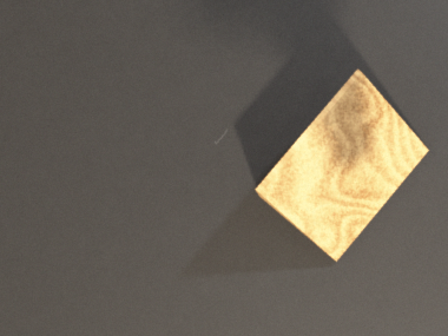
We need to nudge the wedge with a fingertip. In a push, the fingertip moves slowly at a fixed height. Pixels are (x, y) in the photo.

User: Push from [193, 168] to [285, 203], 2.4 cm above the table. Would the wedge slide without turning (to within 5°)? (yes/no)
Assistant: no
